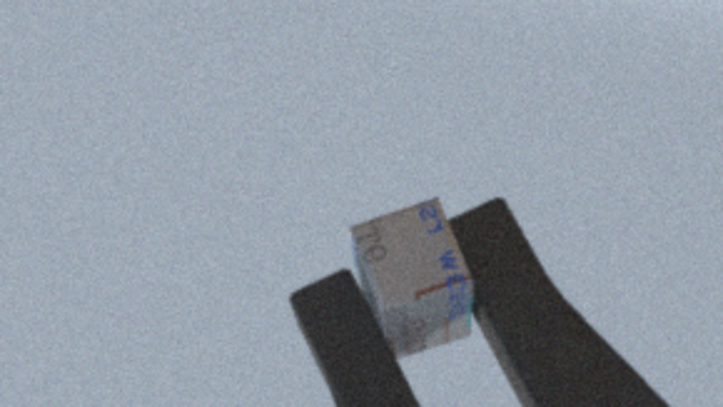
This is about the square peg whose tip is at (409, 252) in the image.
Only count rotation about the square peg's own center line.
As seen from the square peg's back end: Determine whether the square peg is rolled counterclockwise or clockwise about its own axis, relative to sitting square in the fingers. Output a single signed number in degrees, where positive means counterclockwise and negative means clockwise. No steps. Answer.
+6
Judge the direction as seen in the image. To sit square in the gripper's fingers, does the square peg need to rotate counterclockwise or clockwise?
counterclockwise
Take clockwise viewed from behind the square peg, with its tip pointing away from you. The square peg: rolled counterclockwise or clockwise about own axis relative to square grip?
counterclockwise
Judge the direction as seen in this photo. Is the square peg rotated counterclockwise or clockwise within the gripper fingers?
clockwise
